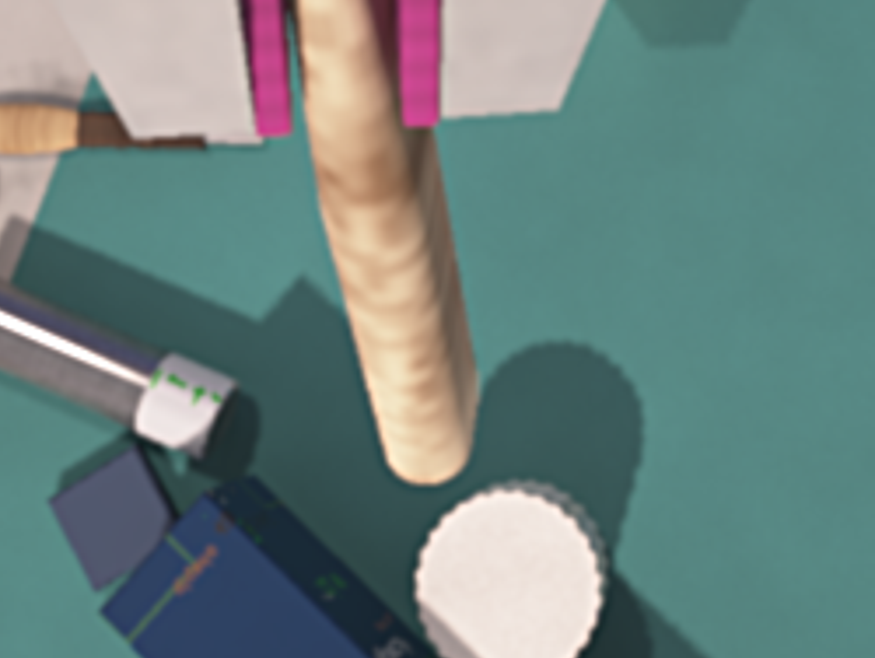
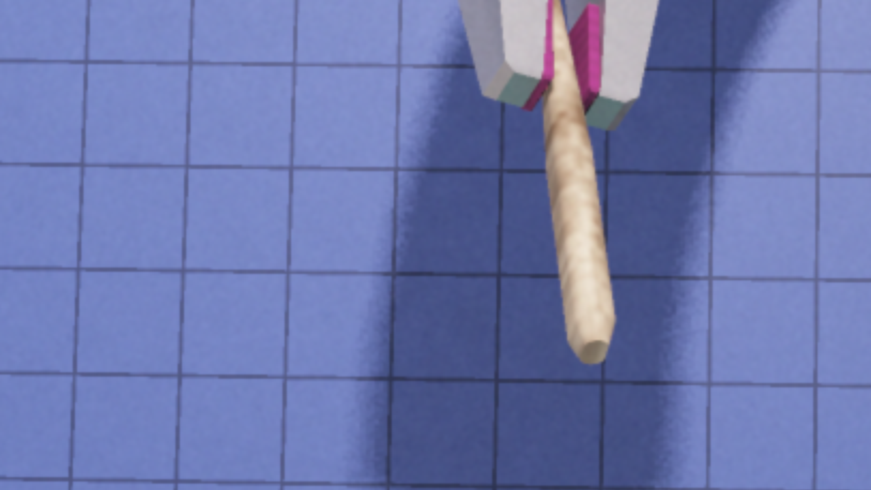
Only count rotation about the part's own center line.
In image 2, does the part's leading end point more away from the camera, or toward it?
toward

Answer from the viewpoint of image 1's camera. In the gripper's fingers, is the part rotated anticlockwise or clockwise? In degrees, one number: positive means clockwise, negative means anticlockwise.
12
